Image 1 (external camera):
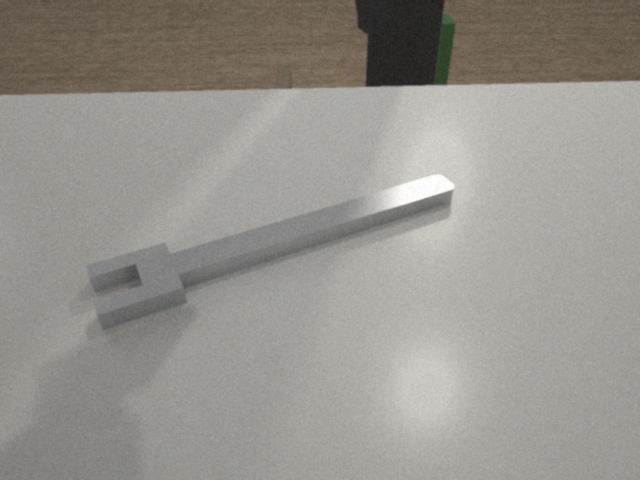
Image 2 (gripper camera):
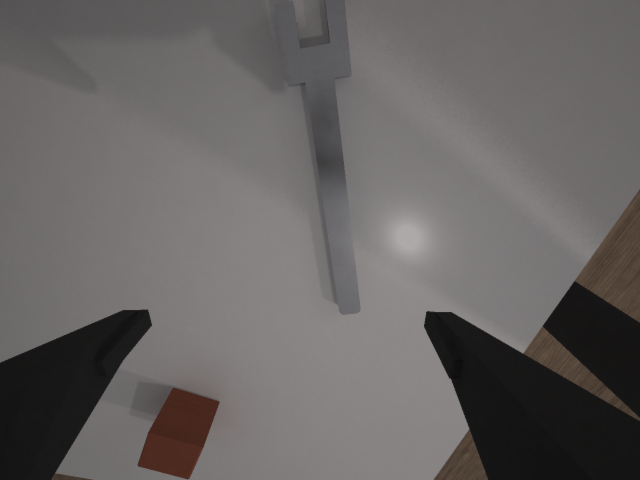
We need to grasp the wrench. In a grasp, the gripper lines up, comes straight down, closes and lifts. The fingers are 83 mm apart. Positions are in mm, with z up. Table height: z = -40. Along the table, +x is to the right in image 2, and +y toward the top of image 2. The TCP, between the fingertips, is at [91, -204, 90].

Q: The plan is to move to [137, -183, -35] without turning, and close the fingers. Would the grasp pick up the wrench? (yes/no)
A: yes

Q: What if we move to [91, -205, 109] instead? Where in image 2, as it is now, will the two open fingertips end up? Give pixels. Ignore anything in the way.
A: [110, 366] and [449, 369]

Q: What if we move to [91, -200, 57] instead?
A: [193, 256] and [399, 257]

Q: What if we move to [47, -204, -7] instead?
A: [163, 217] and [300, 218]

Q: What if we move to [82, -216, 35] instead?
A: [198, 267] and [366, 268]

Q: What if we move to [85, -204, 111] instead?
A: [79, 369] and [426, 371]

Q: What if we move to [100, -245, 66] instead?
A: [222, 360] and [415, 361]

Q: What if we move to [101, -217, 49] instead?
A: [229, 284] and [414, 285]

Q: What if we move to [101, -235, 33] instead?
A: [242, 298] and [401, 299]
